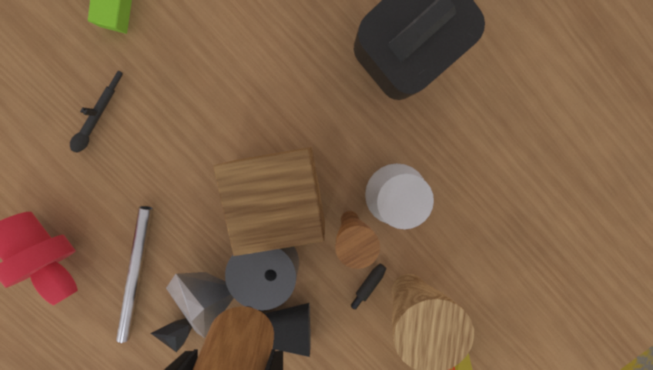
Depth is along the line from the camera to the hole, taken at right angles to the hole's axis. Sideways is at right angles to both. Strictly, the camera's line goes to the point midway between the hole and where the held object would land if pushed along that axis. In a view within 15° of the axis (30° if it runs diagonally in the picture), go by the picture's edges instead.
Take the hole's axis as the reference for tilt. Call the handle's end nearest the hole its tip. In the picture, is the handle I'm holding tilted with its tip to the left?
Yes
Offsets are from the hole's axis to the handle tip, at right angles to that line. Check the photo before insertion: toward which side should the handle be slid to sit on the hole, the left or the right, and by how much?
The right, 3.7 mm
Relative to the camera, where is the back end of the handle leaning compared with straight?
Toward the camera
